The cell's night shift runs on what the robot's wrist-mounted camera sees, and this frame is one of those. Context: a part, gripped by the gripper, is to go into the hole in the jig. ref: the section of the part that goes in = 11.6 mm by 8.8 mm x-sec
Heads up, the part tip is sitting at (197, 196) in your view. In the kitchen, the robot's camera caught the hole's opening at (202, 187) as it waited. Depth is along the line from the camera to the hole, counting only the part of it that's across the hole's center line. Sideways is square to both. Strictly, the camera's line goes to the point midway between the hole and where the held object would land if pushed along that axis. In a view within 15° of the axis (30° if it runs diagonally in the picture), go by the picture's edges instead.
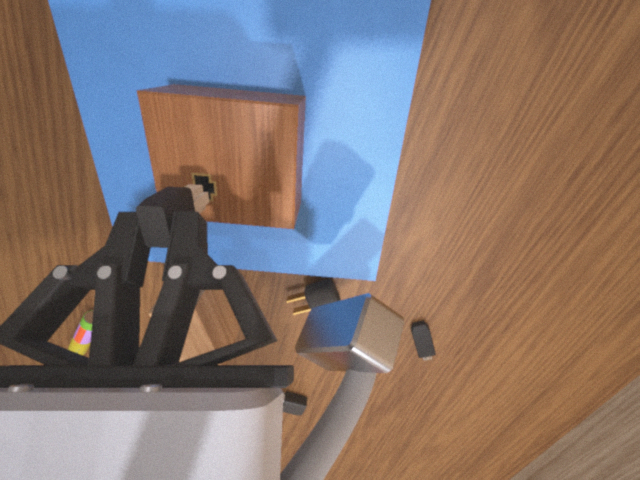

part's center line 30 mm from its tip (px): (163, 220)
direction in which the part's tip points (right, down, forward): [0.08, -0.44, 0.90]
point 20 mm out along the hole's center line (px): (185, 203)
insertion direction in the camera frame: [0.04, -0.50, 0.87]
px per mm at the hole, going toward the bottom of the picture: 2.2
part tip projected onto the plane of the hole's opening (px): (203, 191)
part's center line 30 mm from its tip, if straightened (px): (168, 225)
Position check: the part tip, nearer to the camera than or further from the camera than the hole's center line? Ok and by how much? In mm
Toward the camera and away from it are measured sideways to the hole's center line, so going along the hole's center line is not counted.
further, 1.4 mm
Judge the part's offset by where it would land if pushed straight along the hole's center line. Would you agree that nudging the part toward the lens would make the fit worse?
No
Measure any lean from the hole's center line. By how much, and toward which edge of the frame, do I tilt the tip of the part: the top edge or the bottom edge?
5° toward the top edge
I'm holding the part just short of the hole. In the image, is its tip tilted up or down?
Down
